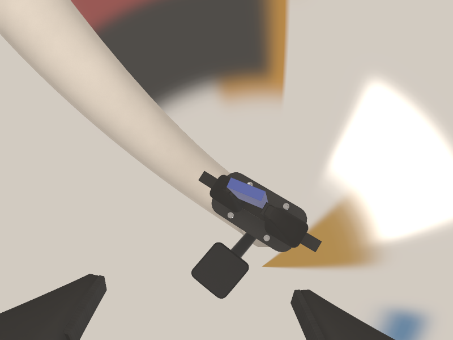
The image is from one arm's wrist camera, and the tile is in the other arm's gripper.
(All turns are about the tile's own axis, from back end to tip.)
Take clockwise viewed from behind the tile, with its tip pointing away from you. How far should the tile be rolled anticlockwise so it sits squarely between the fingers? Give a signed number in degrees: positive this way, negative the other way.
8
